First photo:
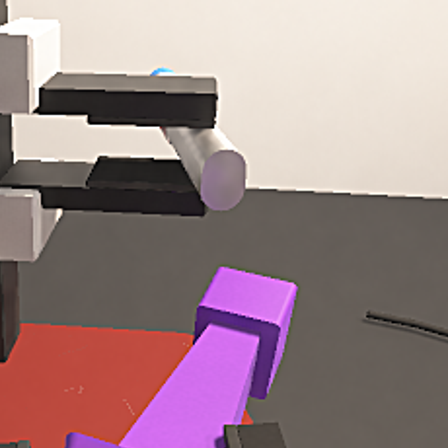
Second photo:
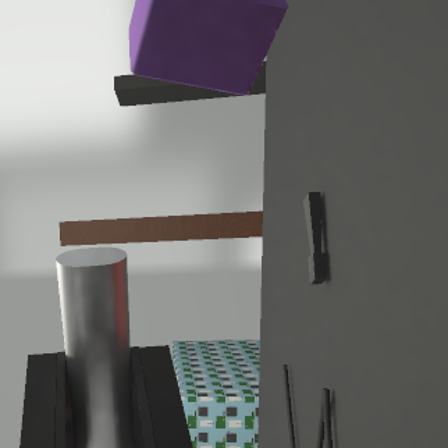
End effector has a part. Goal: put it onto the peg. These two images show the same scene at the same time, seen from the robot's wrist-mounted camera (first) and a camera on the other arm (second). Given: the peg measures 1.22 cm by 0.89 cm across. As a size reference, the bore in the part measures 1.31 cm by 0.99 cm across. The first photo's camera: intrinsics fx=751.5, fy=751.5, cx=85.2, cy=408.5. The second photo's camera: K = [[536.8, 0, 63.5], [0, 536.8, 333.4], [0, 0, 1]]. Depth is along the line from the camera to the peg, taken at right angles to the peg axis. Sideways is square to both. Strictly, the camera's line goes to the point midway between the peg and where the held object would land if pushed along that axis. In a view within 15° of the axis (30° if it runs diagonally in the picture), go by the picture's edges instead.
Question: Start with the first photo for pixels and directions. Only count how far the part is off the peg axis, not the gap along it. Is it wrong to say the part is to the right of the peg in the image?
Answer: Yes

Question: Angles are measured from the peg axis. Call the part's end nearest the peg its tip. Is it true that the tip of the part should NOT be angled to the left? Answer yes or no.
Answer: no

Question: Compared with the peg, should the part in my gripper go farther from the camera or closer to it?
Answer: It should go closer to the camera.

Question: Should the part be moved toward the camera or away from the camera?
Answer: toward the camera
